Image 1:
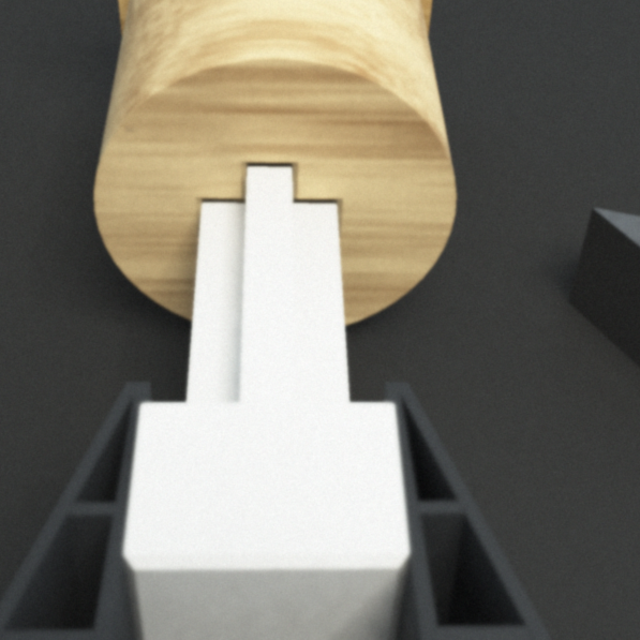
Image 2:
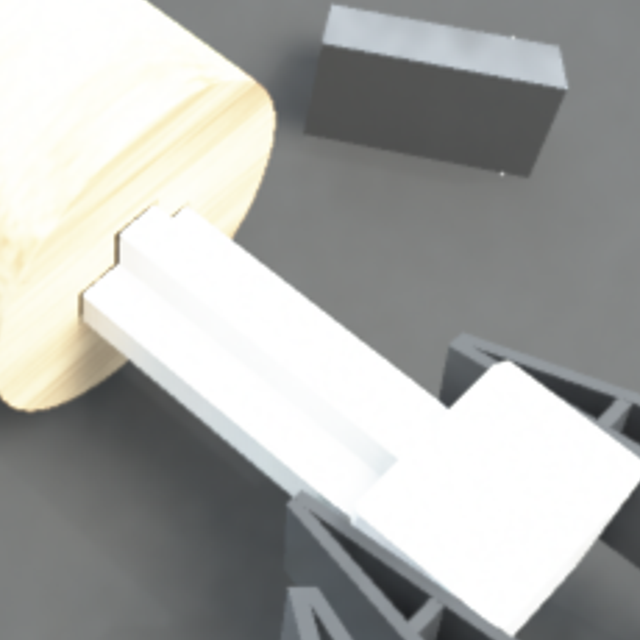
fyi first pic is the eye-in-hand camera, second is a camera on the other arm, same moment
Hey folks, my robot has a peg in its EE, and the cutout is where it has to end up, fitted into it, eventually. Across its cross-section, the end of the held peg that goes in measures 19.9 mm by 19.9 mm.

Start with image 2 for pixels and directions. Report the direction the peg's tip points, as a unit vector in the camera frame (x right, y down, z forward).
[-0.71, -0.62, 0.34]

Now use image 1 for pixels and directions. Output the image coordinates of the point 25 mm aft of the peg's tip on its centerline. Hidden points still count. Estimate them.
(268, 340)

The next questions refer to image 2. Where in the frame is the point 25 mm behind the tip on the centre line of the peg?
(274, 376)

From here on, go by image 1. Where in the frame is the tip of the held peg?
(269, 219)

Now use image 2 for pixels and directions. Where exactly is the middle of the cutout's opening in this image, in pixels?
(134, 263)

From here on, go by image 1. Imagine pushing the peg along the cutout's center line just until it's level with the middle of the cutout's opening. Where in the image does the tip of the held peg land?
(269, 219)

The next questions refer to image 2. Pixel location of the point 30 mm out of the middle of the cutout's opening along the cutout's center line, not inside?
(302, 399)

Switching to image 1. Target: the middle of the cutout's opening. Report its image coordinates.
(269, 219)

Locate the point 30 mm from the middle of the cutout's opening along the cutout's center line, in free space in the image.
(268, 368)

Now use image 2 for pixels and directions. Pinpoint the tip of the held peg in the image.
(135, 263)

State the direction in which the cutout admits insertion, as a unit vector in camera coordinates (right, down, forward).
[-0.71, -0.62, 0.33]

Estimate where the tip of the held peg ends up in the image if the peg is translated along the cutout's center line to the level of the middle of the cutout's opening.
(134, 263)
